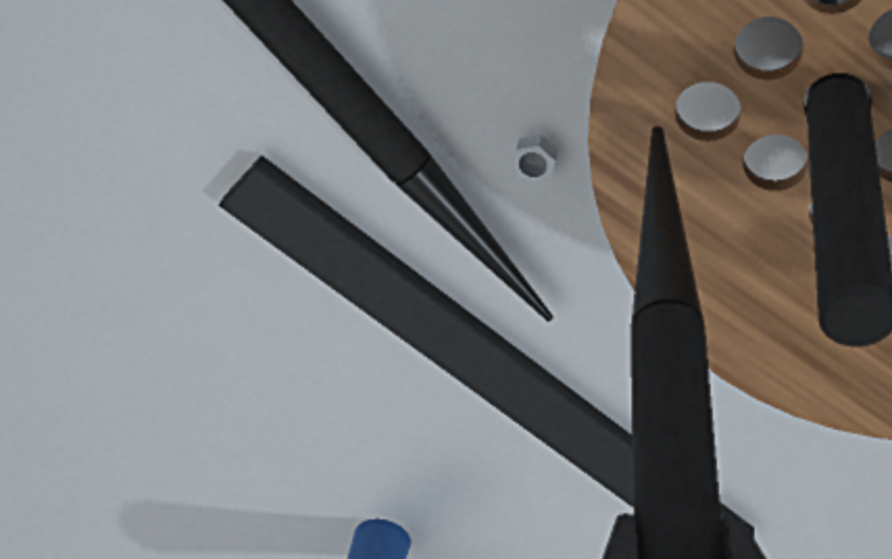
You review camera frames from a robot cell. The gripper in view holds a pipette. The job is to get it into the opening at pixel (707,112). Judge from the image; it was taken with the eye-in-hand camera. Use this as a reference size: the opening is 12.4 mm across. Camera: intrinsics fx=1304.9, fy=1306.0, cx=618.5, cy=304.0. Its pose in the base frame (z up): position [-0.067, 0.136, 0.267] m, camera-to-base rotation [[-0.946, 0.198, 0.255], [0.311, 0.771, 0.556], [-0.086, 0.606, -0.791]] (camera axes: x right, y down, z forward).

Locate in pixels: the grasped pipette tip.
(657, 131)

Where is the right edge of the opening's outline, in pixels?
(741, 115)

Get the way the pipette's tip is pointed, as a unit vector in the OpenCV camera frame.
[-0.01, -0.65, 0.76]

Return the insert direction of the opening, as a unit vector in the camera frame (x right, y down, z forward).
[0.09, -0.61, 0.79]

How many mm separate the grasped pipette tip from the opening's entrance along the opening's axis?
5.4 mm

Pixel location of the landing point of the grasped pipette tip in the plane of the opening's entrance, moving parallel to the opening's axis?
(659, 116)

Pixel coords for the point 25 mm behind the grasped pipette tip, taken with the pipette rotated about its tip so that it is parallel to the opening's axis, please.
(648, 205)

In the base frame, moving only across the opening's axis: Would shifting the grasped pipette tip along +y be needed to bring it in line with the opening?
yes

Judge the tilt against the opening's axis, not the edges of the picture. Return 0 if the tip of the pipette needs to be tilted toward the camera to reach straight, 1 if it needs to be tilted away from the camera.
1

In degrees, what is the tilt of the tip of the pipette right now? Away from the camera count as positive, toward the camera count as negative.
-3°

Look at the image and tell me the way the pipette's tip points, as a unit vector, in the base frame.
[0.07, -0.09, -0.99]

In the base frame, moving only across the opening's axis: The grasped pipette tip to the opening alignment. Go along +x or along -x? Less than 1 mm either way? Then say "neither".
-x

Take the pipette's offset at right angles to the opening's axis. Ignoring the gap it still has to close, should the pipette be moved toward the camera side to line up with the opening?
Yes
